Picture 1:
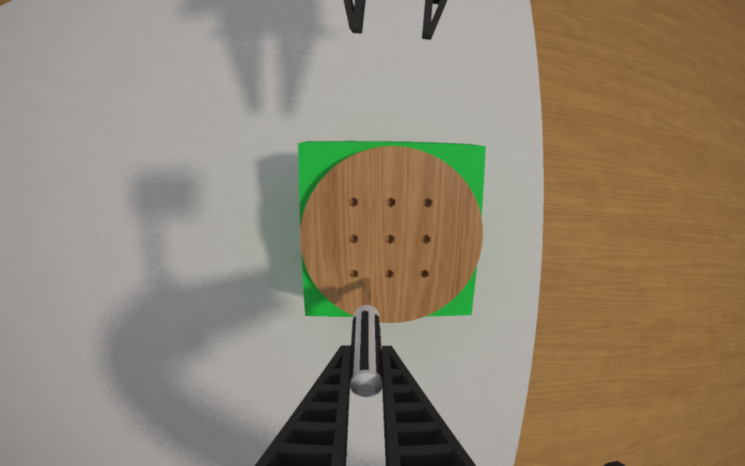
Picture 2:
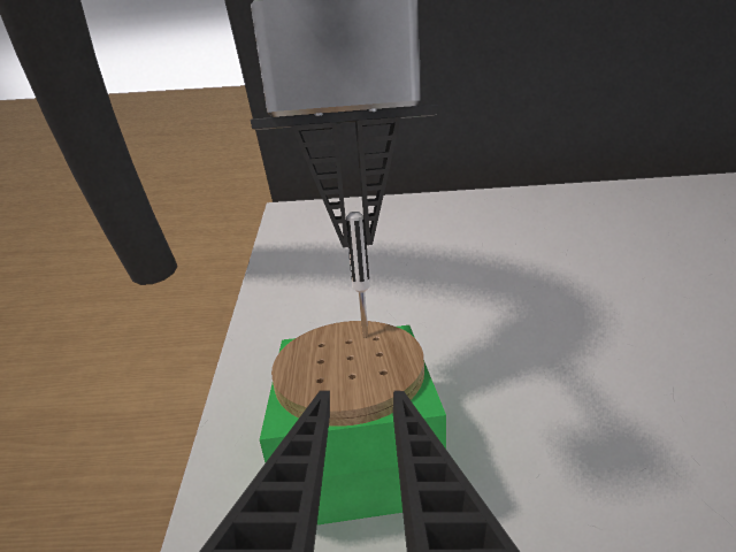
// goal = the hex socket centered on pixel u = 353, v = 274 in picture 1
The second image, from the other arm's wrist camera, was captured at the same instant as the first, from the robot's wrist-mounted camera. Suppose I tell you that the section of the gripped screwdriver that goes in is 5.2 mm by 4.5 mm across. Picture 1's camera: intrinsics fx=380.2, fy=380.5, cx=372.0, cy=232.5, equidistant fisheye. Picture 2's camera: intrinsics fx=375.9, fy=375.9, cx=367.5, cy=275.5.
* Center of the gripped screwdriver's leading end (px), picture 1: (366, 280)
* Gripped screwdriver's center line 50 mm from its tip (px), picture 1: (366, 323)
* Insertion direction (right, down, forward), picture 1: [-0.02, -0.27, 0.96]
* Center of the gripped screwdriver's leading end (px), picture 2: (365, 336)
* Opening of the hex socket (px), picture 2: (376, 338)
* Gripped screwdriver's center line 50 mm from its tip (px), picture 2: (360, 278)
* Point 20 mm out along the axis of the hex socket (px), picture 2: (374, 316)
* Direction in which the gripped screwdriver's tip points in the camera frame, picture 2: [0.08, 0.94, 0.34]
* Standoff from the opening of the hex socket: 0 mm
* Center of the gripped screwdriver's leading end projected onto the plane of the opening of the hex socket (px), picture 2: (365, 337)
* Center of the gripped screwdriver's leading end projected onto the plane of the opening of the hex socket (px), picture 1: (366, 280)
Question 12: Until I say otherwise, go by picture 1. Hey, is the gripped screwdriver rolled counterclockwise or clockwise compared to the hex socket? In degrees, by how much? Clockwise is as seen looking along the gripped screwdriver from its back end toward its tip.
Hard to tell from this view: somewhere between 17° clockwise and 13° counterclockwise. A closer look or another angle would help.
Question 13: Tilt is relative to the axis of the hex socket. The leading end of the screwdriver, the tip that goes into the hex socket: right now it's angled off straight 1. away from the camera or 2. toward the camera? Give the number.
2
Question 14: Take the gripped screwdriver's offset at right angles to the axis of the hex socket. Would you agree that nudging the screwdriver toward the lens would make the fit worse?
No
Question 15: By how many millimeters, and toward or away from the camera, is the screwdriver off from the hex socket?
4 mm away from the camera.
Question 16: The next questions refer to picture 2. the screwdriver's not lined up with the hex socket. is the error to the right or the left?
to the left
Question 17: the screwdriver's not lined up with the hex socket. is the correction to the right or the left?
to the right
